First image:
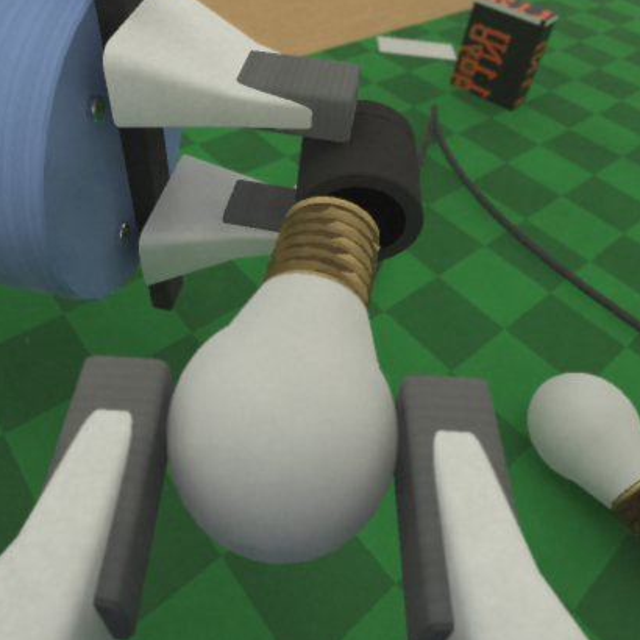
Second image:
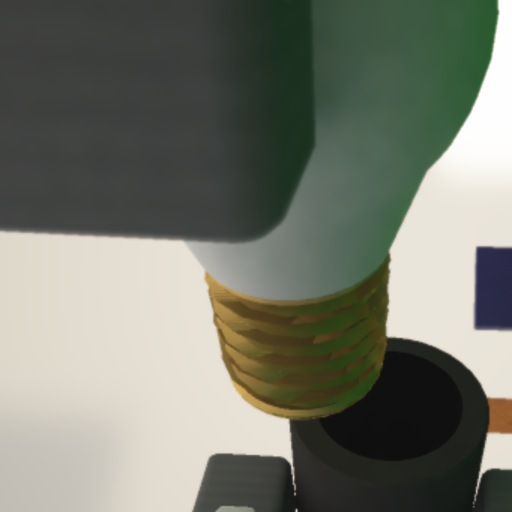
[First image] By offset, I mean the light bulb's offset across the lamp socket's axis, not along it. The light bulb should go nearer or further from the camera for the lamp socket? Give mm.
Further, 9.4 mm.

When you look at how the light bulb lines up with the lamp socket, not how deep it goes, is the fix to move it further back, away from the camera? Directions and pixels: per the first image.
Yes

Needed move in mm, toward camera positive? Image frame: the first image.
-9.4 mm

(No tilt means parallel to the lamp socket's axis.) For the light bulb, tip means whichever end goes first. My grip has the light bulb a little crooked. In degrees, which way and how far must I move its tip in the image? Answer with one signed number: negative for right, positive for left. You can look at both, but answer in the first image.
8°

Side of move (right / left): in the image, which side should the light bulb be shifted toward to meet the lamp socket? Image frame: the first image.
Right

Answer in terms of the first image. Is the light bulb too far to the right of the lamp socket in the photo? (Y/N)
N

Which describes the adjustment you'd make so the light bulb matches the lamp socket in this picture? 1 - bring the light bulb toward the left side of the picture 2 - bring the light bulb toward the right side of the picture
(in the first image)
2
